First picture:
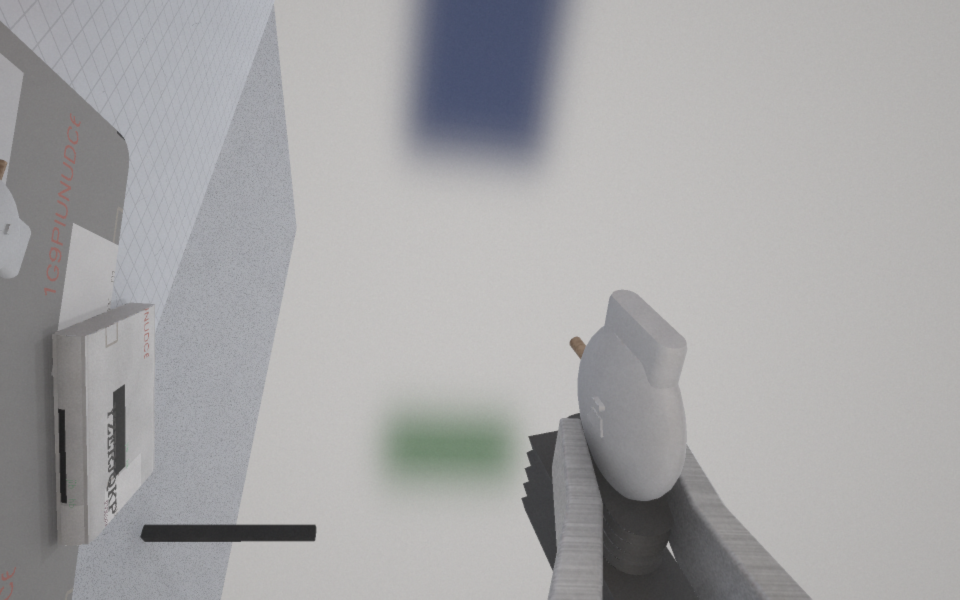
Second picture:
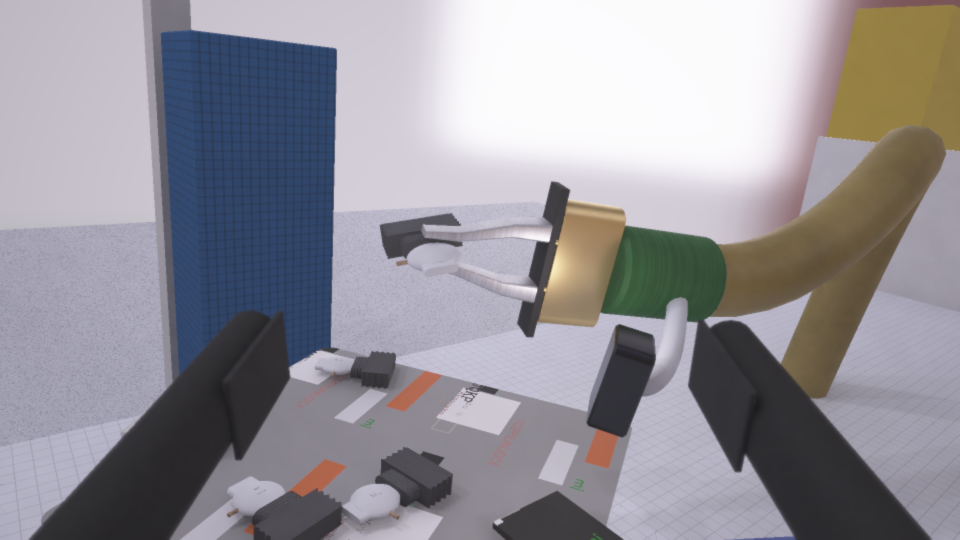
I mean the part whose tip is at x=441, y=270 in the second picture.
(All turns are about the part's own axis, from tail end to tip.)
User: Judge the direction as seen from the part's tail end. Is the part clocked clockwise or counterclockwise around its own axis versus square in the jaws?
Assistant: clockwise
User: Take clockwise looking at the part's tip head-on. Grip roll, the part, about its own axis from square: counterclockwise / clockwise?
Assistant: counterclockwise
